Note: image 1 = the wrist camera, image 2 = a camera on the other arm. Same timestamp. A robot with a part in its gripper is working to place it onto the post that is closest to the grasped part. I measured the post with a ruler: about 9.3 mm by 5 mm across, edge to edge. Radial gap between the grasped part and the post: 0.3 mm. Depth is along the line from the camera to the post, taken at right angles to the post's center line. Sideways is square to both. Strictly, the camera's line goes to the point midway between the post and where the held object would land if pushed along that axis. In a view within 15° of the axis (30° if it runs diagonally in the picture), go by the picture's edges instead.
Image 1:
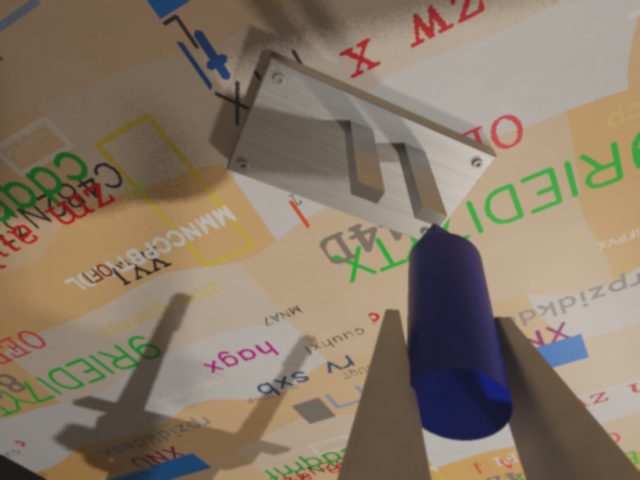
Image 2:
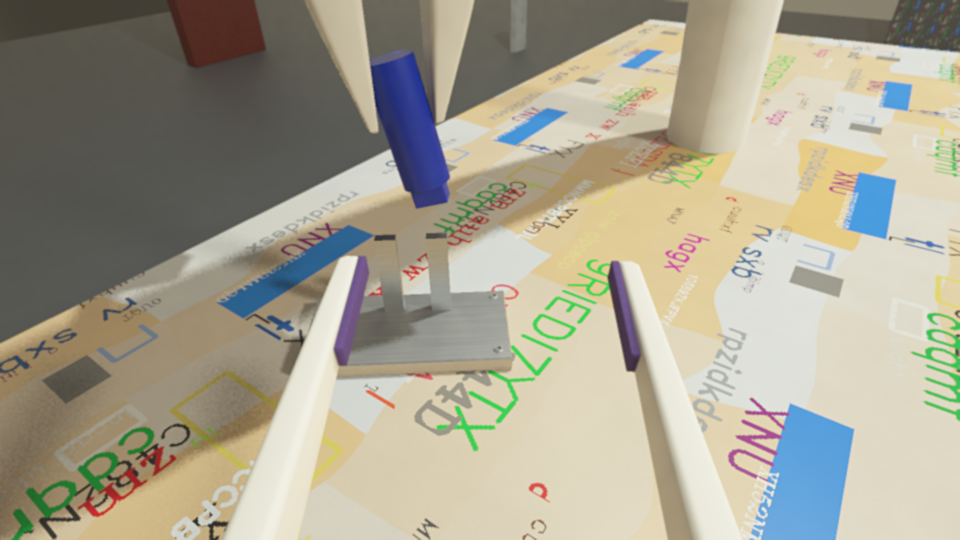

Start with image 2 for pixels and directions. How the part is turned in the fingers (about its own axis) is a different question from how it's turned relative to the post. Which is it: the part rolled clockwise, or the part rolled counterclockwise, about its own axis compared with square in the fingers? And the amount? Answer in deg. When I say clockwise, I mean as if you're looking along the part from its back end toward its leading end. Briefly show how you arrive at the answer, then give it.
Across its leading end, its midline runs from (417, 204) to (449, 197)
Square in the fingers, that would run from (417, 207) to (448, 195)
So it's rolled about 25° clockwise
Answer: clockwise, 25°
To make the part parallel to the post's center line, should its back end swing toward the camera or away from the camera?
toward
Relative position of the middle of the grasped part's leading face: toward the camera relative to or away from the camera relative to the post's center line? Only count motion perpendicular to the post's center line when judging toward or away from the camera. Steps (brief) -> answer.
Image 2: leading end at (433, 201), post at (436, 235)
Image 1: leading end at (443, 246), post at (431, 217)
Let g be the gap along the axis, d the offset away from image 2's camera, and s the offset to the right in image 2
s ≈ -0.2 mm
In image 2 it looks 14.8 mm out along the axis: 0.85 g + 0.53 d = 14.8
In image 1 it looks 9.3 mm out along the axis: 0.63 g - 0.58 d + 0.52 s = 9.3
Solving: g = 16.4 mm, d = 1.6 mm
Answer: away
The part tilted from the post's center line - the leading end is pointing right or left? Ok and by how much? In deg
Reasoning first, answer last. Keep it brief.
Leading end at (433, 201)
50 mm back along its center line: (395, 84)
If it were straight, that would be at (424, 82)
The difference has a component of 28.7 px left
At about 2.67 px/mm, that's 28.7 / 2.67 = 10.7 mm
Its back end leans asin(10.7 / 50) = 12° that way, so its leading end points right
Answer: right, 12°
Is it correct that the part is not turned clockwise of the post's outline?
No
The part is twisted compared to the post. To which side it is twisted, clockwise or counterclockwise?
Clockwise
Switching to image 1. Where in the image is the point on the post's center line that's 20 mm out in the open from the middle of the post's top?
(443, 258)
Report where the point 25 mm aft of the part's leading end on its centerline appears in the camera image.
(448, 297)
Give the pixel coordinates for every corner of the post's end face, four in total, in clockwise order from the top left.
(422, 206), (447, 216), (439, 227), (414, 218)
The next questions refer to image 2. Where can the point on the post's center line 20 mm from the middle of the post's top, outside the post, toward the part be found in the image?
(433, 195)
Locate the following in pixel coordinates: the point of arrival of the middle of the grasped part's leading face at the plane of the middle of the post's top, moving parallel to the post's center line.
(435, 233)
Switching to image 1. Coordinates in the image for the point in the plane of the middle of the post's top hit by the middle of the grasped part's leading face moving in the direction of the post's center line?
(432, 213)
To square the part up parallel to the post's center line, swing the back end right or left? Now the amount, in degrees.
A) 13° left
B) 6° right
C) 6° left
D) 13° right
B
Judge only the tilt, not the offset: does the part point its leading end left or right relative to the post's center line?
right
